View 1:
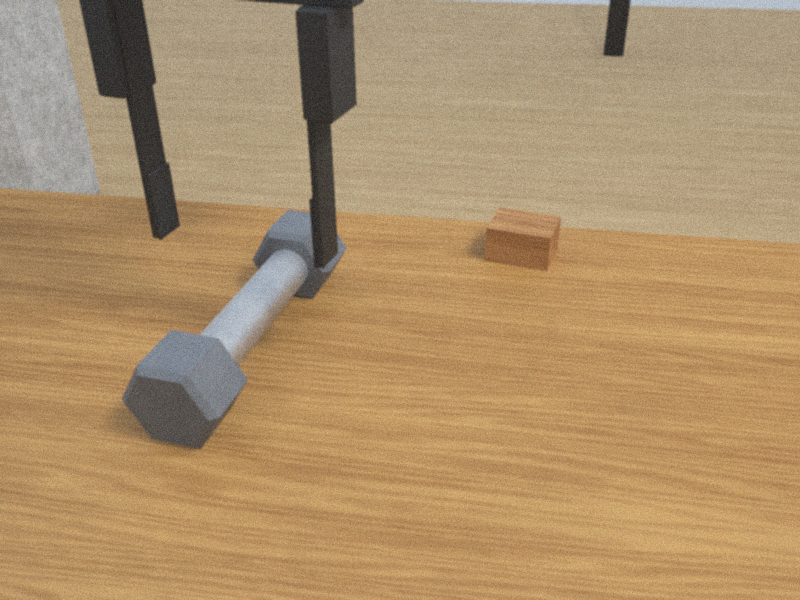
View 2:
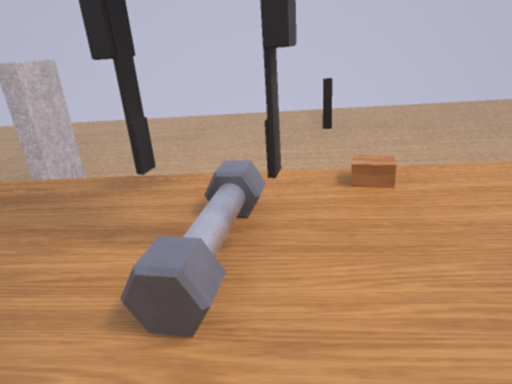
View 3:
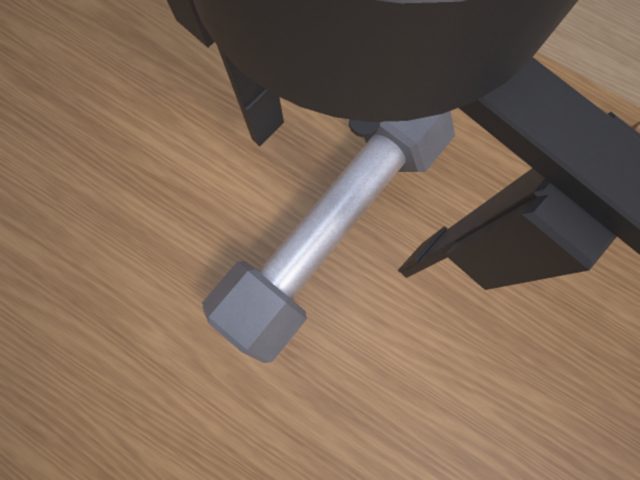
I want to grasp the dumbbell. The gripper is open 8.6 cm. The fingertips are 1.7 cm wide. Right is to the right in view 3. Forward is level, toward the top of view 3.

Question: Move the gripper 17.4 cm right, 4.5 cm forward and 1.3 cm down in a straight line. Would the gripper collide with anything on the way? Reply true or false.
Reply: false
